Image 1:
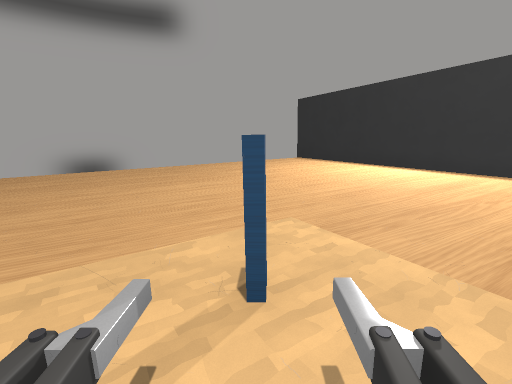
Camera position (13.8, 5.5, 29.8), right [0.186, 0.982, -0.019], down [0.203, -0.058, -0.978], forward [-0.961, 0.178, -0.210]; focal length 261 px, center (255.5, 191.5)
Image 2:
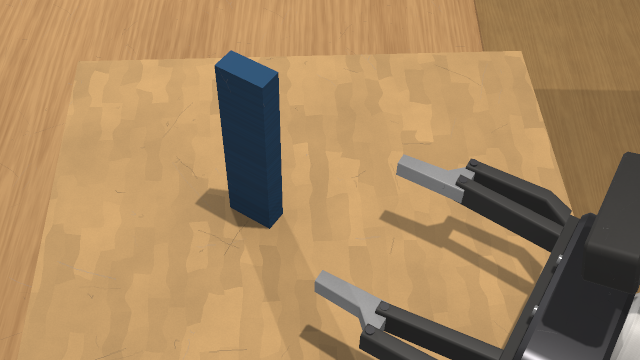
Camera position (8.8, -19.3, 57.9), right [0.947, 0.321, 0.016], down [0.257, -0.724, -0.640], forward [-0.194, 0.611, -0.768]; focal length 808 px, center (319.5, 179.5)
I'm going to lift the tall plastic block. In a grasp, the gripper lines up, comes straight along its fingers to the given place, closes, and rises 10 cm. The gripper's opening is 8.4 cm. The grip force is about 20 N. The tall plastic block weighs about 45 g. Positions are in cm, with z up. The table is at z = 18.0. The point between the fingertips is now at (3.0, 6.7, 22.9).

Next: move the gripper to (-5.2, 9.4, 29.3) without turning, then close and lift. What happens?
It's held firmly, and lifts cleanly.

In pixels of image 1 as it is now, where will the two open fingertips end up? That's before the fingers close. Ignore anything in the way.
(203, 143) and (318, 141)
